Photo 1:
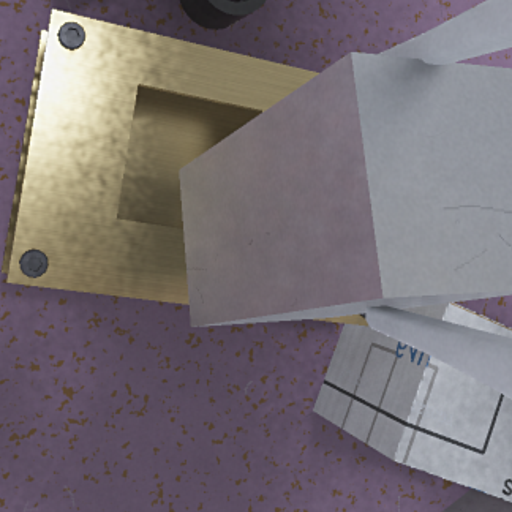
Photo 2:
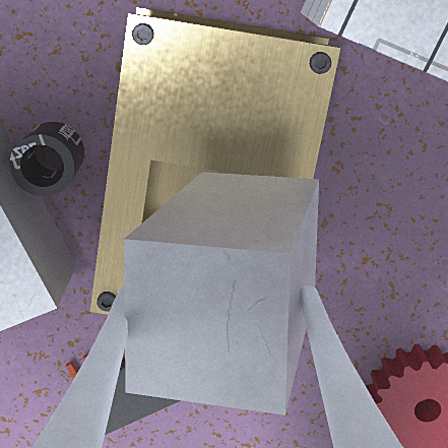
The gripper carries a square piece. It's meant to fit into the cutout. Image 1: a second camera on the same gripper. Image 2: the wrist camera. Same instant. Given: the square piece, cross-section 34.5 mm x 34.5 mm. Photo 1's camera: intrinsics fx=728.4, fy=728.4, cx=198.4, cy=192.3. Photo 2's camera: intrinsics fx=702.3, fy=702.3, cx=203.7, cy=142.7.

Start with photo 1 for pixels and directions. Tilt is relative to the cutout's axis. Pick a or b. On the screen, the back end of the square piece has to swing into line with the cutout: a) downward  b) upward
a

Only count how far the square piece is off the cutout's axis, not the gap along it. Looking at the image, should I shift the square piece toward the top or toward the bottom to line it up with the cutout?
Shift it toward the top of the image.

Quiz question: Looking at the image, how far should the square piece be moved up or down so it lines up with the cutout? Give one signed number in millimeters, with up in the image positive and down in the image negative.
+19.5 mm

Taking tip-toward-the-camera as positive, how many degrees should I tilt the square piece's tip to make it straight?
-5 degrees

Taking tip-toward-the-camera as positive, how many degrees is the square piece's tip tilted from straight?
5 degrees

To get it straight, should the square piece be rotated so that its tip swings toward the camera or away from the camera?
Away from the camera

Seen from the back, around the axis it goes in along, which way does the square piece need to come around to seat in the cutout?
Clockwise

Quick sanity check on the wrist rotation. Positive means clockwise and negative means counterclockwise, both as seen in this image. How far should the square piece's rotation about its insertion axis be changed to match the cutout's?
9°

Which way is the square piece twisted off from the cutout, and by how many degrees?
Counterclockwise, 9°

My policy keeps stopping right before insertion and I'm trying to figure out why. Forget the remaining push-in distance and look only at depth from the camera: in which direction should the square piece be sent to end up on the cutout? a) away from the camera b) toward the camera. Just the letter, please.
b

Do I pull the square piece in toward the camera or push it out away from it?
Pull it in toward the camera, 6.8 mm.
